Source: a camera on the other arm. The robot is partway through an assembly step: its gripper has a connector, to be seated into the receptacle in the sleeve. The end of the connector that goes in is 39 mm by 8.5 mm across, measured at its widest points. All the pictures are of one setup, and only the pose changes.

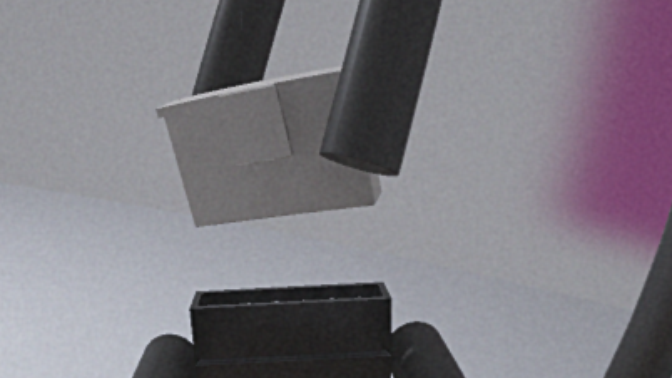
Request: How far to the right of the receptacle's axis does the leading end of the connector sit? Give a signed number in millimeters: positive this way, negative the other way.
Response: 0

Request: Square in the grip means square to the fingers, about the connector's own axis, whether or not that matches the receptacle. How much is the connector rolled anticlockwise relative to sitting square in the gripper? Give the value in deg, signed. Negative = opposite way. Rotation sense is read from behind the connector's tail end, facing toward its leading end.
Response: 32

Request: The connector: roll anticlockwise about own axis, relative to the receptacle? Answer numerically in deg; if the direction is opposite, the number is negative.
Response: -19

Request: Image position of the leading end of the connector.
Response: (286, 209)

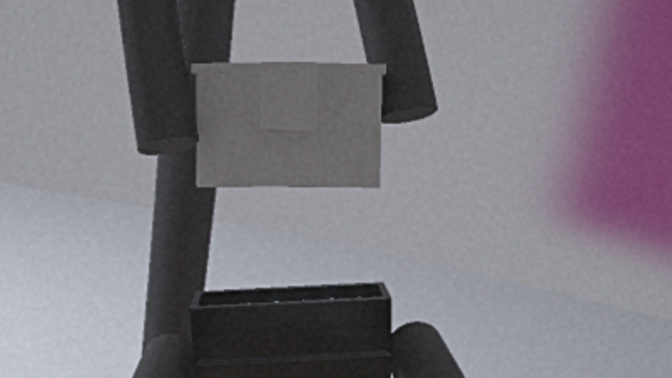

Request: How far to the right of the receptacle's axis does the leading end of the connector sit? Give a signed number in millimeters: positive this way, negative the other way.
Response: 1

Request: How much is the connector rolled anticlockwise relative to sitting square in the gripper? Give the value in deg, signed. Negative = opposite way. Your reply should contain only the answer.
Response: -11

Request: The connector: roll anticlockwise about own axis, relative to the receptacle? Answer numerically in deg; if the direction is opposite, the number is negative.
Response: 0

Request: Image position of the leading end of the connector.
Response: (288, 185)
